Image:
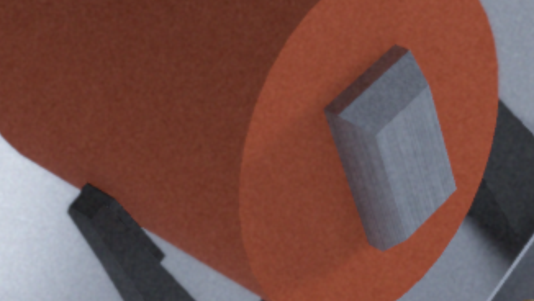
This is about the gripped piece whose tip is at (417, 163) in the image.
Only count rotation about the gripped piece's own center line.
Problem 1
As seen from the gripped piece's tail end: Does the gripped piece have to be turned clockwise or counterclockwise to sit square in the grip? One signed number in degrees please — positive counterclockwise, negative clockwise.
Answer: -12
